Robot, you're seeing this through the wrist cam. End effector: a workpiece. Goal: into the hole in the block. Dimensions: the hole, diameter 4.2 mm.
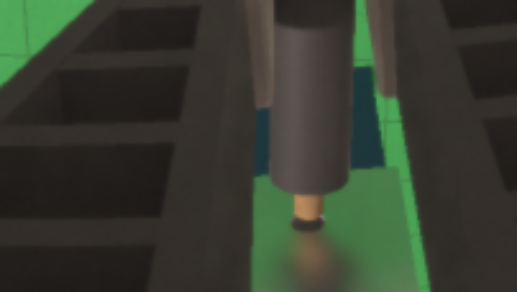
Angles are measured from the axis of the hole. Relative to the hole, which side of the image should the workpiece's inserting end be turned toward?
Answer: Right

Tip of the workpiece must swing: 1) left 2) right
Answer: 2
